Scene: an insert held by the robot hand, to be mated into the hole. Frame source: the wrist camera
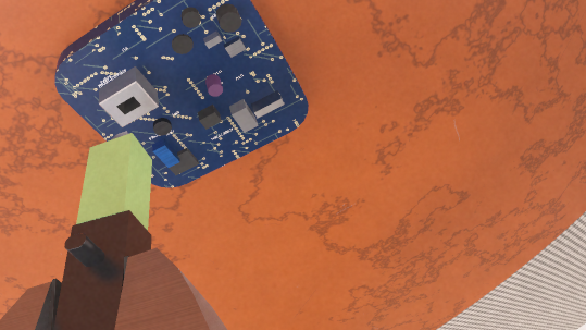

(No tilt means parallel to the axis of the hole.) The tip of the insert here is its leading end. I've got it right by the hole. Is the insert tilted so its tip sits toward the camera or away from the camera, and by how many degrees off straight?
Tip toward the camera, 3°

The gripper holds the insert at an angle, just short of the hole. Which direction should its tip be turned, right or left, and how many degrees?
Left, 5 degrees

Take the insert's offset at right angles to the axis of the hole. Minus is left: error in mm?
-1.9 mm

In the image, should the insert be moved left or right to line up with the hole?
Right

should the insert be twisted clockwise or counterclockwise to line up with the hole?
counterclockwise

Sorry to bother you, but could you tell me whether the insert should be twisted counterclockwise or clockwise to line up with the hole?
Counterclockwise

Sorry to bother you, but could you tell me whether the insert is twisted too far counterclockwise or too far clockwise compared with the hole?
Clockwise
